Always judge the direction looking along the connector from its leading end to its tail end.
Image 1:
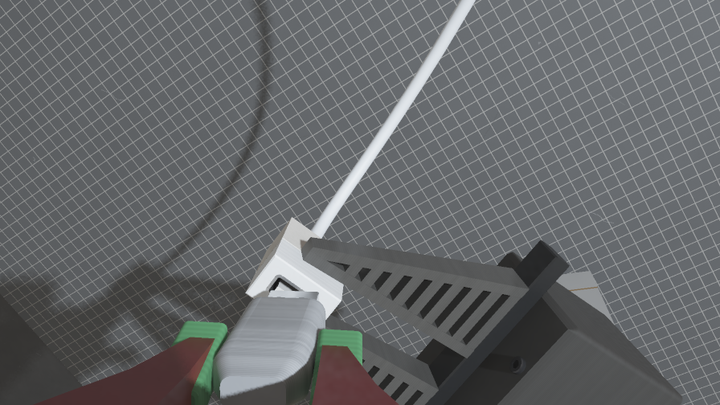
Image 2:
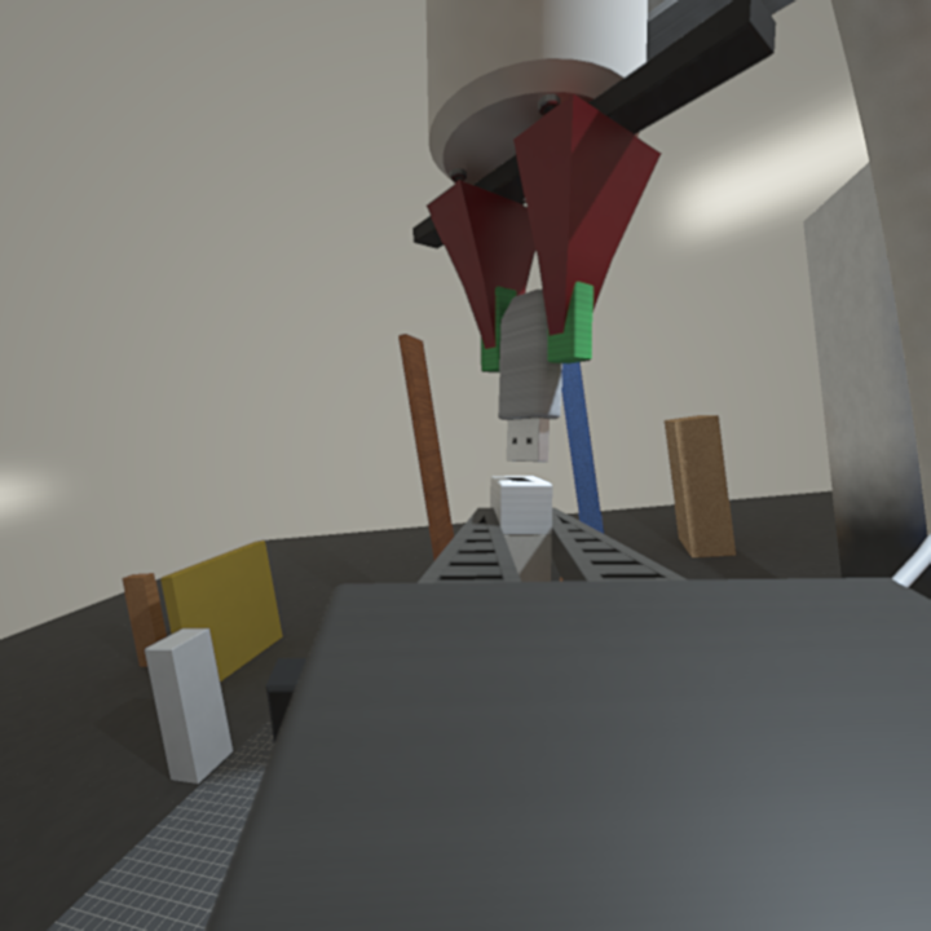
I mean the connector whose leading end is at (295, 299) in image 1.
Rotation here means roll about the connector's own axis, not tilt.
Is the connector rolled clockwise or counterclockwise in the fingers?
Clockwise
